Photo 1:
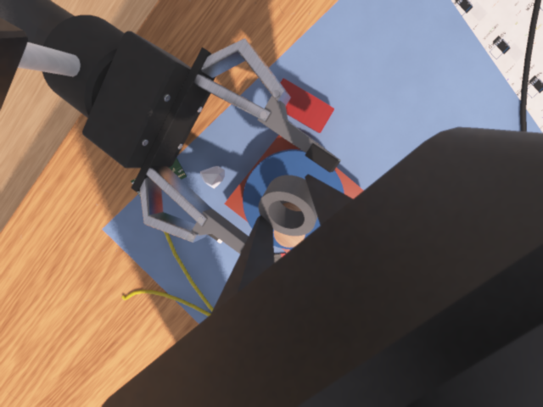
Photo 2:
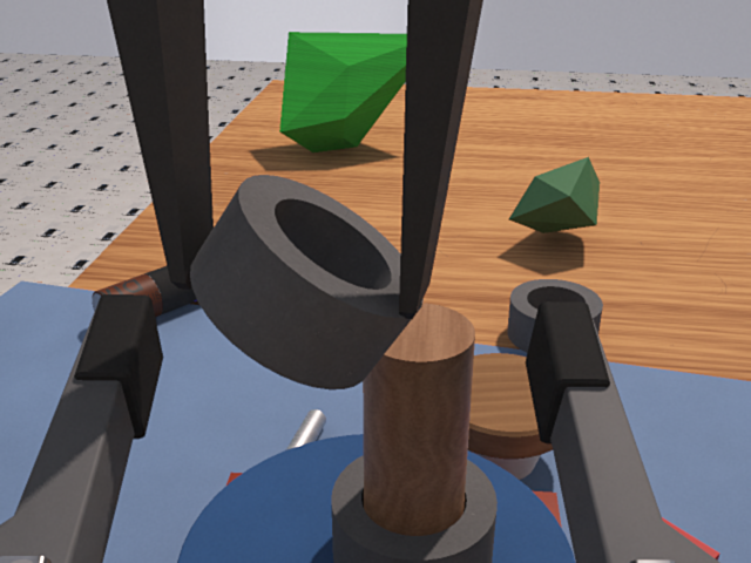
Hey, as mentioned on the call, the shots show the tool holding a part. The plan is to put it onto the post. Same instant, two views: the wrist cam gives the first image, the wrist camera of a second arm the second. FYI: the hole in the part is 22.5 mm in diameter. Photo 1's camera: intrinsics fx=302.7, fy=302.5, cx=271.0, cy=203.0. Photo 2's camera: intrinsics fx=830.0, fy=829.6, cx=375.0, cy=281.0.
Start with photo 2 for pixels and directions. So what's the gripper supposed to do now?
Swing the part's back end 33.6° left, pivoting on its leading end. Shift the part 2.4 cm right and 1.2 cm away from the camera. Then push it straight on.
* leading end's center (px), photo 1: (294, 197)
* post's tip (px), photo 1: (289, 232)
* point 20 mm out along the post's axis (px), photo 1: (289, 243)
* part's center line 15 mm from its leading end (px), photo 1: (286, 213)
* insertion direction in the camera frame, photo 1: [0.06, -0.24, 0.97]
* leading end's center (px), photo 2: (283, 314)
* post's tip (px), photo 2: (418, 330)
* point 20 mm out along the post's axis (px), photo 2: (421, 234)
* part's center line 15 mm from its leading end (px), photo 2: (330, 248)
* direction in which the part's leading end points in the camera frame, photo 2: [-0.55, 0.74, 0.39]
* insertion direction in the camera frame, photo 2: [0.00, 0.88, 0.47]
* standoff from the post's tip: 1.1 cm
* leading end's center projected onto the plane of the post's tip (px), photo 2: (286, 368)
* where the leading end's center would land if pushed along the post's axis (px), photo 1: (294, 194)

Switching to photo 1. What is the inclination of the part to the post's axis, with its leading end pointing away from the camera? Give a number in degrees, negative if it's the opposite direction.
-28.3
